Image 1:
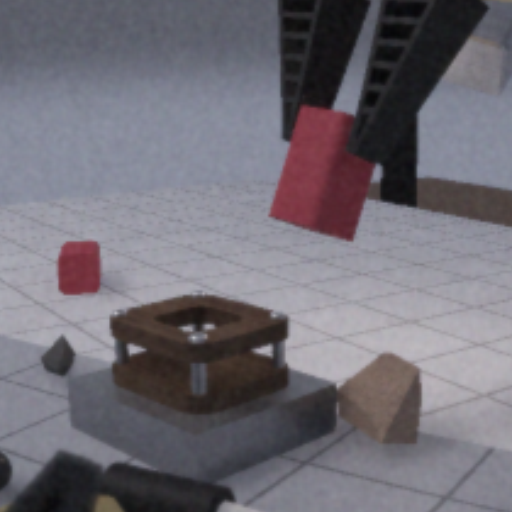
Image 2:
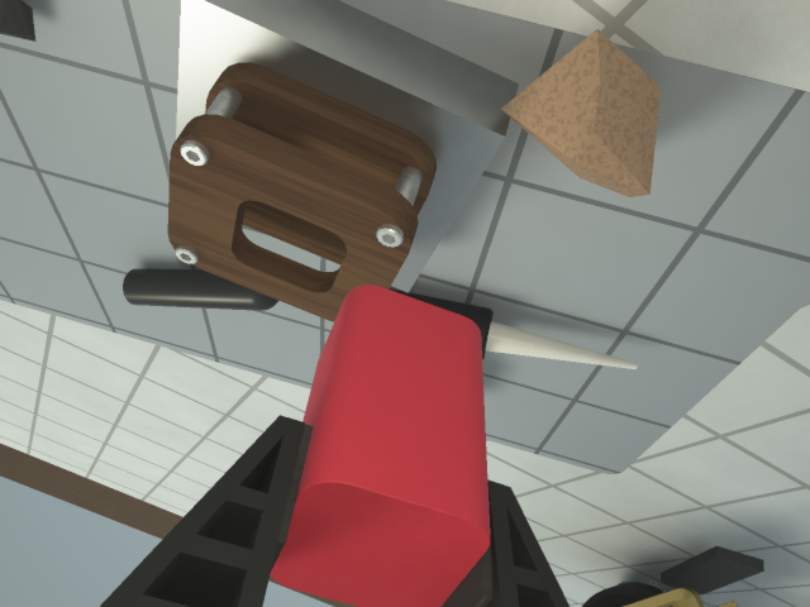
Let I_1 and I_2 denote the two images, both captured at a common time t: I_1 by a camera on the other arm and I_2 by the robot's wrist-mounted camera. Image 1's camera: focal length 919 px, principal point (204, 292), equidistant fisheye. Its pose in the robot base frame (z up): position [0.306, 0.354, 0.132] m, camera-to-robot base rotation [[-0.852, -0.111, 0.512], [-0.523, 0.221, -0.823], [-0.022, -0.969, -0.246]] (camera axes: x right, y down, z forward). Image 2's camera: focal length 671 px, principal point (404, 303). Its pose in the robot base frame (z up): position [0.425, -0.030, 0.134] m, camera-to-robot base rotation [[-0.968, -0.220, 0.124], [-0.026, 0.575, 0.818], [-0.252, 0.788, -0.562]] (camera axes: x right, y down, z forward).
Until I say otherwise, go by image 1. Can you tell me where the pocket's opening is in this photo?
(198, 318)
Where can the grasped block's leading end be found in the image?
(310, 229)
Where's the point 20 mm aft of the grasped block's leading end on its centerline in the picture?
(327, 174)
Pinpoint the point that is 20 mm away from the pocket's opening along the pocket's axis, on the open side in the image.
(196, 262)
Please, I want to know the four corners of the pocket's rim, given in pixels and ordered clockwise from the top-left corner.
(146, 318), (201, 304), (249, 317), (194, 333)
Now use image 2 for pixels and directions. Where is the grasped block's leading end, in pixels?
(397, 353)
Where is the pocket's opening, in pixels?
(287, 249)
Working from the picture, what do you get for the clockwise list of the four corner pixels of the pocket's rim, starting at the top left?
(240, 193), (352, 240), (327, 298), (229, 258)
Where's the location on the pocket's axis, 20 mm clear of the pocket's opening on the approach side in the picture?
(254, 319)
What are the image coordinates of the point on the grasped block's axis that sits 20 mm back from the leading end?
(387, 438)
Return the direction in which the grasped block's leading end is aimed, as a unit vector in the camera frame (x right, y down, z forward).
[0.06, -0.59, 0.81]
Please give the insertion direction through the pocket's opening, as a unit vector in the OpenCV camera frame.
[0.25, -0.79, 0.56]
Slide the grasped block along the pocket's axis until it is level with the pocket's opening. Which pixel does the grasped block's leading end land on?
(437, 223)
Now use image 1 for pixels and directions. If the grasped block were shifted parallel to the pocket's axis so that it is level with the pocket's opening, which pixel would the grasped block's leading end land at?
(310, 316)
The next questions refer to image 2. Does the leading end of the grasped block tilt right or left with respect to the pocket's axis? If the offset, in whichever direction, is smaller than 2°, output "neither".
left
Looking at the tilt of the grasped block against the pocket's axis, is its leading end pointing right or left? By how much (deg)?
4° left
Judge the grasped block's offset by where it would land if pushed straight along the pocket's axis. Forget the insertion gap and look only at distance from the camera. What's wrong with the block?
Too close to the camera.
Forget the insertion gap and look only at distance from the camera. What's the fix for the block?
Move it away from the camera.
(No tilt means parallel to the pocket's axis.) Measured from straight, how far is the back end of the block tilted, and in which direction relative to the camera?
21°, toward the camera
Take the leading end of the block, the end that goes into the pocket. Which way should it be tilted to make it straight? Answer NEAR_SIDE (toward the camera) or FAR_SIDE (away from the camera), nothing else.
NEAR_SIDE
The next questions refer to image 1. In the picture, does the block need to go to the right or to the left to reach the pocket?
It needs to go to the left.
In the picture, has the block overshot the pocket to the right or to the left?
It has overshot to the right.
